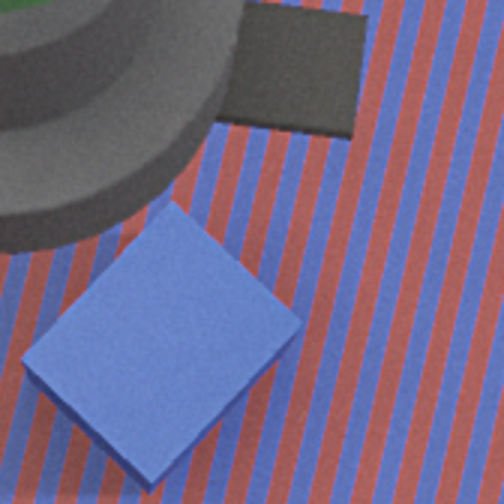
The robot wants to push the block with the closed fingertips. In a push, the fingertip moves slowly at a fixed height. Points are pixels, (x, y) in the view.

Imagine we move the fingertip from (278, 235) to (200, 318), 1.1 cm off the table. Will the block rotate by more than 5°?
No
